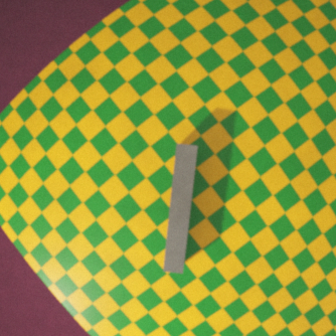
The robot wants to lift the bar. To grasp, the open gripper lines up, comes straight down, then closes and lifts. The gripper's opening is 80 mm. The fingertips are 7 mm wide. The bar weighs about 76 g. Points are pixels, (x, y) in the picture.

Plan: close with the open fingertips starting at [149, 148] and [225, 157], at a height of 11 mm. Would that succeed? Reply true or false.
true
